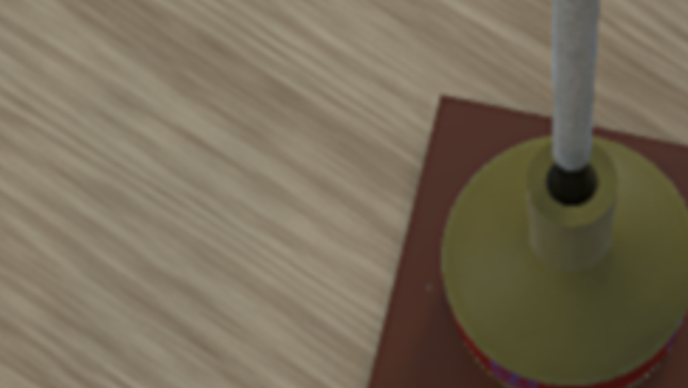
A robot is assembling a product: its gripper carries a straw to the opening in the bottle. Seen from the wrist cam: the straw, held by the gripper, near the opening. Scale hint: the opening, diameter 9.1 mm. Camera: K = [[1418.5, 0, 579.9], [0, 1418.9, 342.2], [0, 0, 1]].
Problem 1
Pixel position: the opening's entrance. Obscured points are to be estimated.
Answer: (572, 181)

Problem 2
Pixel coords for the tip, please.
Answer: (572, 152)

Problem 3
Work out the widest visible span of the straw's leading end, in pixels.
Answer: 37

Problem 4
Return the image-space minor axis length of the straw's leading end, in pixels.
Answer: 35

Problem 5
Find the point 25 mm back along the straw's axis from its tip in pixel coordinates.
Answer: (573, 97)

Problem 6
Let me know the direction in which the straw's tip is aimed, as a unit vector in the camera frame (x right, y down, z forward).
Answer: [-0.01, 0.20, 0.98]

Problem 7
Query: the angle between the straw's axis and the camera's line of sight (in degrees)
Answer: 19

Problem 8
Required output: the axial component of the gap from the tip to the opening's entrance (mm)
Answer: 3

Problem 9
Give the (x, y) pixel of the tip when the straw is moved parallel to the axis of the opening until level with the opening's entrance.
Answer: (572, 157)

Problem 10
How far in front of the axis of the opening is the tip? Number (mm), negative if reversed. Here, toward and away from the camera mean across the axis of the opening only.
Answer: -4

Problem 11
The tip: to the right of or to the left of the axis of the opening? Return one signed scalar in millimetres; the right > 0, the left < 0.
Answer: 0

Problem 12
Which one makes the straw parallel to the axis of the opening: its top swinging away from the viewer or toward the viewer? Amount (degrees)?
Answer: 0 deg
